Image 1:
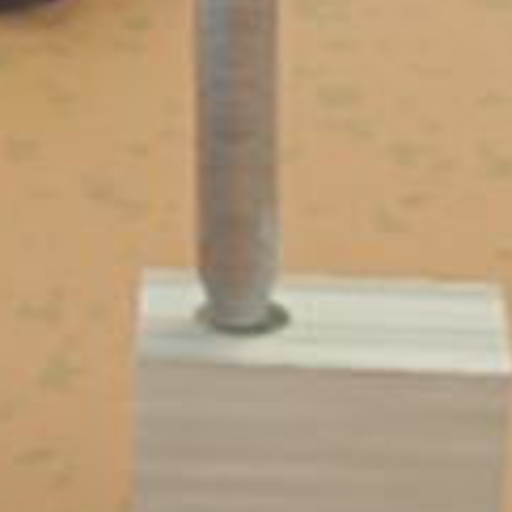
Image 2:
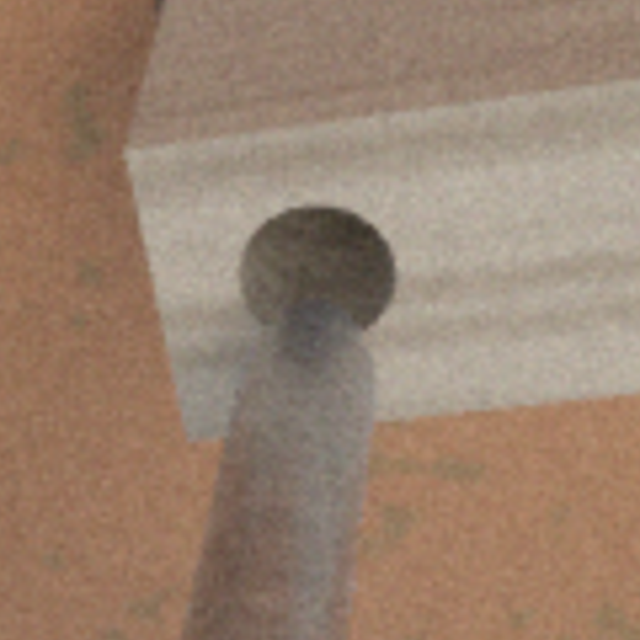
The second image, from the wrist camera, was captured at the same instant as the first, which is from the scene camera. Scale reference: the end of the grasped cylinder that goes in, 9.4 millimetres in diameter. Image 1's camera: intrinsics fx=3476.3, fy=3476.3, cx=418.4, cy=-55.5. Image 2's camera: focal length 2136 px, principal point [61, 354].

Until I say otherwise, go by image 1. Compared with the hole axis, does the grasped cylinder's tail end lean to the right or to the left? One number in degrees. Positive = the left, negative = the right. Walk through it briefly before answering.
Leading end at [237, 314]
30 mm back along its center line: [236, 60]
If it were straight, that would be at [250, 61]
The difference has a component of 14.5 px to the left
At about 9.22 px/mm, that's 14.5 / 9.22 = 1.6 mm
Its tail end leans asin(1.6 / 30) = 3° that way, so its leading end points to the right
Answer: 3
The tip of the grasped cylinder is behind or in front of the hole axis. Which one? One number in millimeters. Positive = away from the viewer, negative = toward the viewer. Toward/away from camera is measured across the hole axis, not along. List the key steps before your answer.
Image 1: leading end at [237, 314], hole at [242, 315]
Image 2: leading end at [315, 337], hole at [316, 276]
Let g be the gap along the axis, d the offset away from image 1's camera, and s the offset to the right in image 1
s ≈ -0.5 mm
In image 1 it looks 0.2 mm out along the axis: 0.91 g + 0.41 d = 0.2
In image 2 it looks 4.3 mm out along the axis: 0.46 g - 0.87 d - 0.17 s = 4.3
Solving: g = 1.9 mm, d = -3.8 mm
Answer: -3.8
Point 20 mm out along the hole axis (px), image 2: [306, 424]
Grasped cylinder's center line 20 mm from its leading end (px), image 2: [288, 495]
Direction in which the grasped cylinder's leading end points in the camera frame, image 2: [0.19, -0.50, 0.84]
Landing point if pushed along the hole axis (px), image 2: [316, 324]
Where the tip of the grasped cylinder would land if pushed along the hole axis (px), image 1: [237, 329]
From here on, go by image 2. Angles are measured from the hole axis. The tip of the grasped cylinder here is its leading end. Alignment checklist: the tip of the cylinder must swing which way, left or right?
left
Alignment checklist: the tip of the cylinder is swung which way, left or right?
right
